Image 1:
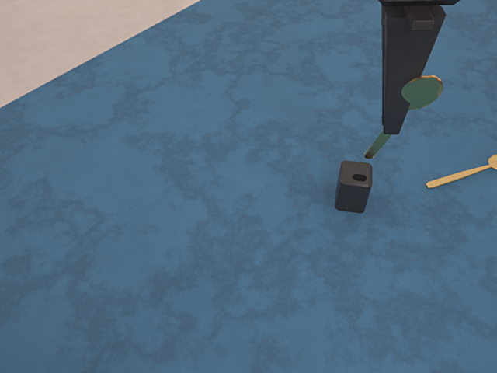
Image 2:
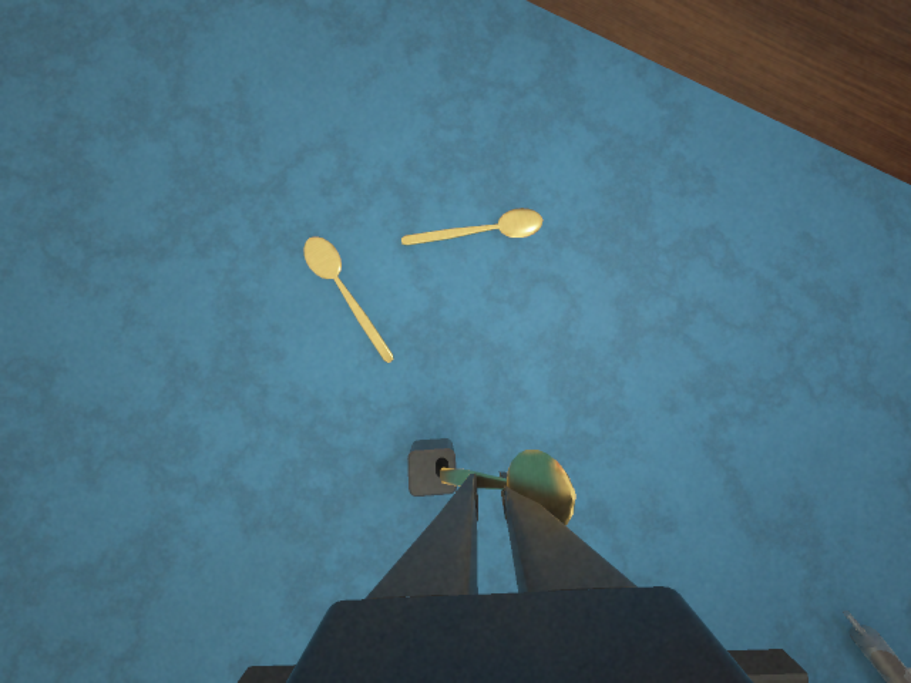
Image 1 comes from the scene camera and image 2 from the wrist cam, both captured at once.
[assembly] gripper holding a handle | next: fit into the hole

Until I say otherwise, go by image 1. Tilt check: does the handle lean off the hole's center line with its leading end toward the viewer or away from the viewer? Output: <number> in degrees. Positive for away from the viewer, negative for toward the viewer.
17
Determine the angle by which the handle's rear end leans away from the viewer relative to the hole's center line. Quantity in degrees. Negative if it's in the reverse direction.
-17
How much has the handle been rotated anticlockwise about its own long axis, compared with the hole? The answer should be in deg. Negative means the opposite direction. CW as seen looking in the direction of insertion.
-1
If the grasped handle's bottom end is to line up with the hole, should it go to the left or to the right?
left
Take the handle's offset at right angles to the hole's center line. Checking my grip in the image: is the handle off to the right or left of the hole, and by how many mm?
Right, 3 mm
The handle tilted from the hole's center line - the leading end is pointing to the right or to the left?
left
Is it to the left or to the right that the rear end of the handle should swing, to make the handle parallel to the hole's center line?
left
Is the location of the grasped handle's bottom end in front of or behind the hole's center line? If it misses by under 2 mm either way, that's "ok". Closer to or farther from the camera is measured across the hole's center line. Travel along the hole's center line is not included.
ok
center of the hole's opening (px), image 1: [359, 177]
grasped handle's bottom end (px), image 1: [367, 157]
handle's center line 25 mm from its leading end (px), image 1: [377, 145]
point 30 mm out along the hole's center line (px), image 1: [364, 156]
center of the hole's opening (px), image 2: [442, 467]
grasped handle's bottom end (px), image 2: [441, 475]
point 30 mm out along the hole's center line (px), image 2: [443, 480]
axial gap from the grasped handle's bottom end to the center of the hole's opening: 28 mm
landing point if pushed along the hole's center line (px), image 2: [441, 464]
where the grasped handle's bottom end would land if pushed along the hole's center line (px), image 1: [362, 177]
